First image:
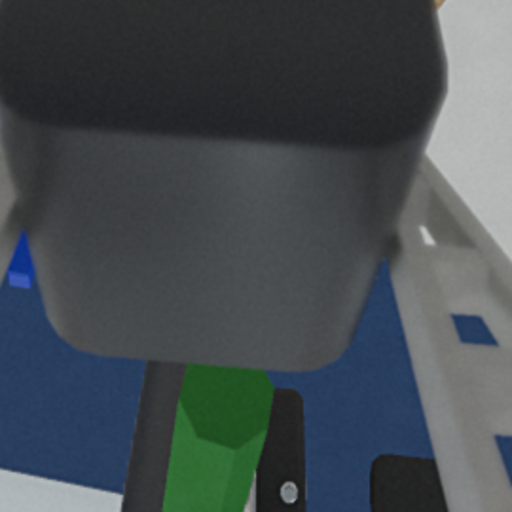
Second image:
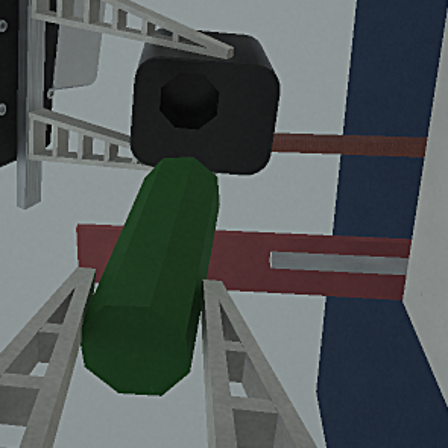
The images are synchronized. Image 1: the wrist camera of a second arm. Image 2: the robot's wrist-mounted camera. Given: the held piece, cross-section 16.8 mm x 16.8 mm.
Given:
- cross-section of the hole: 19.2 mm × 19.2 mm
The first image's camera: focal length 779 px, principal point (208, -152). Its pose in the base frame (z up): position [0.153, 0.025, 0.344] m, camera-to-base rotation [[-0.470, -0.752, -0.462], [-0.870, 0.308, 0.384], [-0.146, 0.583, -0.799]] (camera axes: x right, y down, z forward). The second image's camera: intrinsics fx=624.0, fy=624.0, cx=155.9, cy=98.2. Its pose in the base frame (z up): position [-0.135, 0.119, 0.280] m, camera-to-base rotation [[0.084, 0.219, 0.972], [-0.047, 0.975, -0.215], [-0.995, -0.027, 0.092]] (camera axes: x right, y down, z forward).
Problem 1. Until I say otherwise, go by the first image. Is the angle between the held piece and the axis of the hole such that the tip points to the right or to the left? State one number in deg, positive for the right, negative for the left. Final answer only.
3

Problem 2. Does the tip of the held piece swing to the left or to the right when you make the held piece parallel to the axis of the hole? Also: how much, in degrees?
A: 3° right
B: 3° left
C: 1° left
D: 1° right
B

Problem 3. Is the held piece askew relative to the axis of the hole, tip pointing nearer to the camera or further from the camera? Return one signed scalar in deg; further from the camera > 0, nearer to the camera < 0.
8

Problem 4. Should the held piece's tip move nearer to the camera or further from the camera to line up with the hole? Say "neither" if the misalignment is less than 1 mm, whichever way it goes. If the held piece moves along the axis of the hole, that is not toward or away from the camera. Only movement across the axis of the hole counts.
Further

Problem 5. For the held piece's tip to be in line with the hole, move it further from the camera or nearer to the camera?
Further
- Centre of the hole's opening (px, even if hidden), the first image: (247, 209)
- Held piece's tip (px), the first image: (227, 392)
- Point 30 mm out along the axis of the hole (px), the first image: (236, 301)
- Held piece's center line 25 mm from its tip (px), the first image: (214, 452)
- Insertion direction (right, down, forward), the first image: [0.03, -0.78, -0.63]
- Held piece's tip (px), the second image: (182, 190)
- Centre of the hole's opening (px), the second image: (189, 101)
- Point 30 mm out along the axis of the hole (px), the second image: (189, 134)
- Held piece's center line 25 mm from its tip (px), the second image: (163, 253)
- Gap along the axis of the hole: 67.0 mm
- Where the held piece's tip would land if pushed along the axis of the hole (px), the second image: (184, 100)
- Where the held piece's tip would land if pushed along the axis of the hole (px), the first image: (247, 222)
